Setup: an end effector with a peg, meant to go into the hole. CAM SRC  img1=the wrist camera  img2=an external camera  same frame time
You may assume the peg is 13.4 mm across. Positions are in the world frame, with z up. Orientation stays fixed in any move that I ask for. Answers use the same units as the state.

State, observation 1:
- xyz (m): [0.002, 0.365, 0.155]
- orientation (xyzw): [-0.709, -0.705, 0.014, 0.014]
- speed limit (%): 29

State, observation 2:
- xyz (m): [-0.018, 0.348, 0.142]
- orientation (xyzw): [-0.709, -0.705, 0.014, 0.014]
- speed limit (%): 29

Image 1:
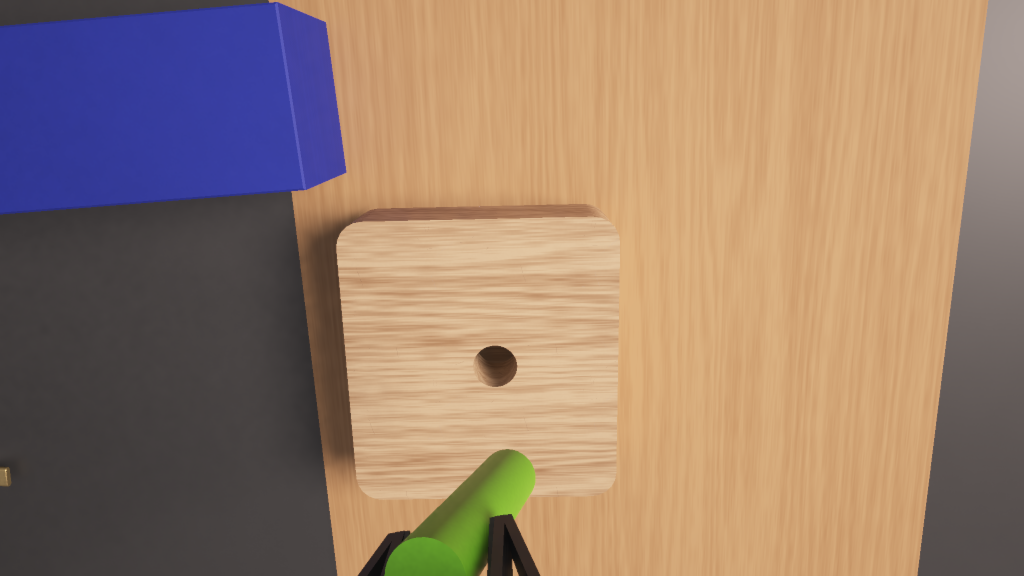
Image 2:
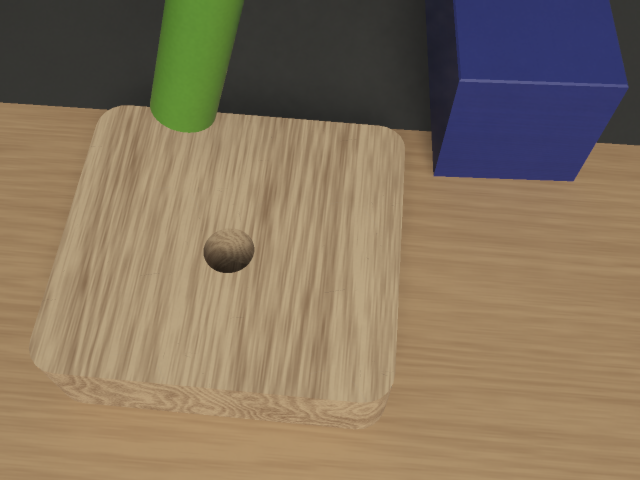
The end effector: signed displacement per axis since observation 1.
[-0.020, -0.017, -0.013]
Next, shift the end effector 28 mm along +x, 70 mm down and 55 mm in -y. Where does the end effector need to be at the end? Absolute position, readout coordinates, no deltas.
[0.010, 0.293, 0.072]
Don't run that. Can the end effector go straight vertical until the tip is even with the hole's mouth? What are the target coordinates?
[-0.018, 0.348, 0.071]
